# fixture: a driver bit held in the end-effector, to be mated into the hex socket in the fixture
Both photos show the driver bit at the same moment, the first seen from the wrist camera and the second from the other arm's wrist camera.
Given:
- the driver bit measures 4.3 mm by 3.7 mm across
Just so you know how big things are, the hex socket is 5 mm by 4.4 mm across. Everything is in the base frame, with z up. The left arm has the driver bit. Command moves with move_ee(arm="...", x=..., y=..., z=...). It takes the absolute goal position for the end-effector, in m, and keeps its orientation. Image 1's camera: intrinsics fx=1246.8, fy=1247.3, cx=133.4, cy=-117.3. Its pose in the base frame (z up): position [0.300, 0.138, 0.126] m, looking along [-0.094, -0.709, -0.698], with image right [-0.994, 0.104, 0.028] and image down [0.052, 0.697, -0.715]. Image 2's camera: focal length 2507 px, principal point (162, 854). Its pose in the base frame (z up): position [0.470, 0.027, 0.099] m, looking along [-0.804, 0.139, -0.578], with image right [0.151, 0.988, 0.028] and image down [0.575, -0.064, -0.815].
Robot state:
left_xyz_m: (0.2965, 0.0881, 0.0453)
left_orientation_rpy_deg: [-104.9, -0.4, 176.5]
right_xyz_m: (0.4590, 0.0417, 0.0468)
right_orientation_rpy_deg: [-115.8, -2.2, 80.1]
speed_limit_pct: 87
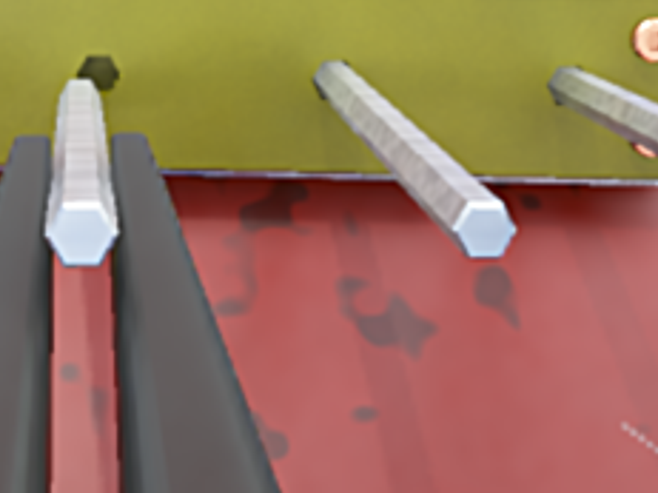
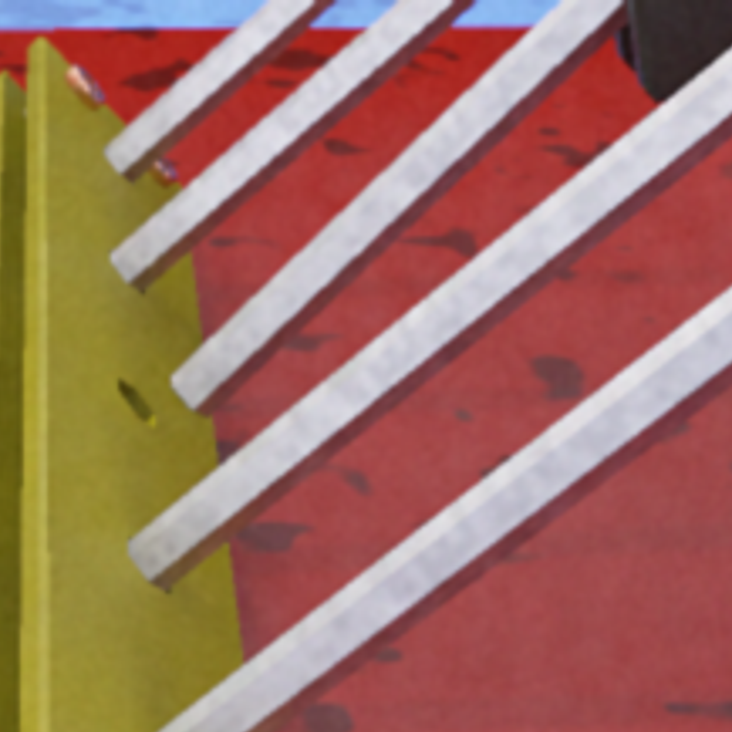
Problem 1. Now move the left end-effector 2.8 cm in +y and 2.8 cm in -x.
move_ee(arm="left", x=0.2685, y=0.1161, z=0.0453)

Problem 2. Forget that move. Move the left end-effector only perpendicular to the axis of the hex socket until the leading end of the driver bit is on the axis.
move_ee(arm="left", x=0.2945, y=0.0871, z=0.0466)
